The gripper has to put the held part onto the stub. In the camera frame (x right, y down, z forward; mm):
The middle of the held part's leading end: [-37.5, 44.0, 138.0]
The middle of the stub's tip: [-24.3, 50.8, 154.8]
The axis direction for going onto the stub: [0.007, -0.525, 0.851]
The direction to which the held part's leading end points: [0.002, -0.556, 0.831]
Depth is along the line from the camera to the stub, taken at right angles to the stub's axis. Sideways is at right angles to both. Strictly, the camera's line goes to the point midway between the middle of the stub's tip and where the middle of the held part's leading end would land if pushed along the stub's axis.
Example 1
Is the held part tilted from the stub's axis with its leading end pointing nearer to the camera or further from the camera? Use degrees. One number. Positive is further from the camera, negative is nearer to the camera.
-2

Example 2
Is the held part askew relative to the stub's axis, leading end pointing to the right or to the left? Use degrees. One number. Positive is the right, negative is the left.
-1

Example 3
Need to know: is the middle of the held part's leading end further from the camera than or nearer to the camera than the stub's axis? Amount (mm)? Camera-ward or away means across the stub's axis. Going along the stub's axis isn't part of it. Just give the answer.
Nearer, 10.7 mm

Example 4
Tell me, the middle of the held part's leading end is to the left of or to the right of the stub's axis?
Left
